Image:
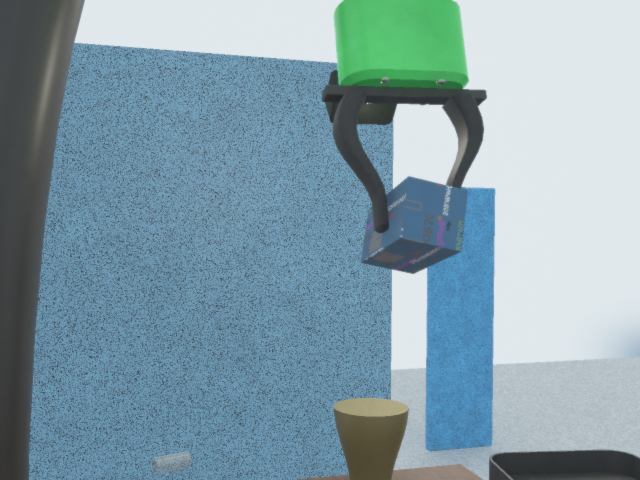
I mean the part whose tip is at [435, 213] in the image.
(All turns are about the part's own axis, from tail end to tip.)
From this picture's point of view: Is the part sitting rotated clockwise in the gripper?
Yes
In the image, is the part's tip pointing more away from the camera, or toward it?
Toward
